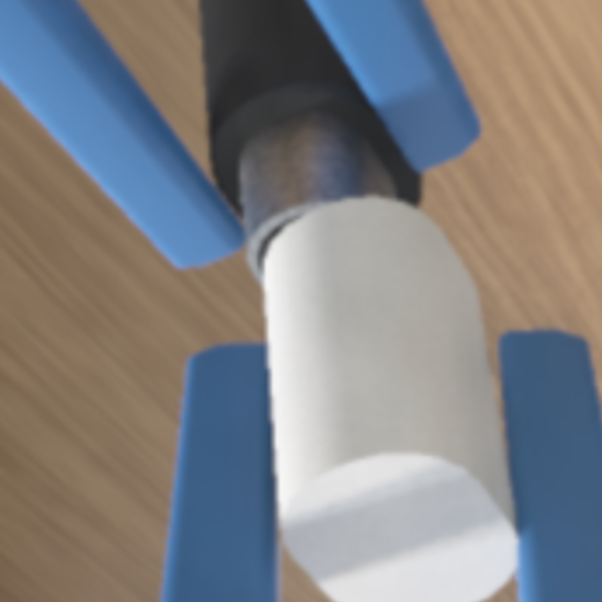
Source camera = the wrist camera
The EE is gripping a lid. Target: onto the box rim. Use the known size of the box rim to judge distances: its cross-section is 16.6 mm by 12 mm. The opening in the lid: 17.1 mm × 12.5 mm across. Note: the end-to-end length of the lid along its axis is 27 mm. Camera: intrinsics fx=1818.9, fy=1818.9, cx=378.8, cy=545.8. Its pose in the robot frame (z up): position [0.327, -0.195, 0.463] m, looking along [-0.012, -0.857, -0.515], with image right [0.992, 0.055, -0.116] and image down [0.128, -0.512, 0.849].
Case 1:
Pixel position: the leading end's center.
[372, 286]
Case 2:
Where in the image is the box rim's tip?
[329, 270]
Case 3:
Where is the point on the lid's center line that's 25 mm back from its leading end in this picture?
[399, 519]
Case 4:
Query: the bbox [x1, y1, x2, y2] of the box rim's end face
[247, 202, 408, 333]
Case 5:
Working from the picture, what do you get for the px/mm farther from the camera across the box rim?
8.0
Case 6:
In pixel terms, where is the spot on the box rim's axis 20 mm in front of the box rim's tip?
[350, 444]
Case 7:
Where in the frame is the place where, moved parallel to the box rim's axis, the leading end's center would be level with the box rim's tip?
[361, 208]
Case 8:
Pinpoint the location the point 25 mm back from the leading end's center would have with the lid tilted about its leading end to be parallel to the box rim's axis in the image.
[405, 527]
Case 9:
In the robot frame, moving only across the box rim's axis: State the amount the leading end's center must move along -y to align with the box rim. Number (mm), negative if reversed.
7
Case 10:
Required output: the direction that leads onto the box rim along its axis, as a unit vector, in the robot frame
[-0.21, -0.10, -0.97]
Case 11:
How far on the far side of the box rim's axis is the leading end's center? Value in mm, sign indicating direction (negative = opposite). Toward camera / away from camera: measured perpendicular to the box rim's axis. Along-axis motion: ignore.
-7
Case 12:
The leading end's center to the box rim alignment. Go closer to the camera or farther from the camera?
farther
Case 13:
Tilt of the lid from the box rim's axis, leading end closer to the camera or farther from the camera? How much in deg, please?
farther, 2 degrees
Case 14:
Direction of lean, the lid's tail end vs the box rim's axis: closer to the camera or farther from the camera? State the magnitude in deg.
closer, 2 degrees
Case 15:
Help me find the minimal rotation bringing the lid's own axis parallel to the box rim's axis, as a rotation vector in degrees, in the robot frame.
[2, 1, -1]
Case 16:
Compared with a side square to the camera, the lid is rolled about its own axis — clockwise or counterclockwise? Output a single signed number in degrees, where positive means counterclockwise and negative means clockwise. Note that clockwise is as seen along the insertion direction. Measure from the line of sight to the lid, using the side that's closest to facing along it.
22
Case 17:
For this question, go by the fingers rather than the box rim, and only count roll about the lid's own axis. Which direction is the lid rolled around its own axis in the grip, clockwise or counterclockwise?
counterclockwise
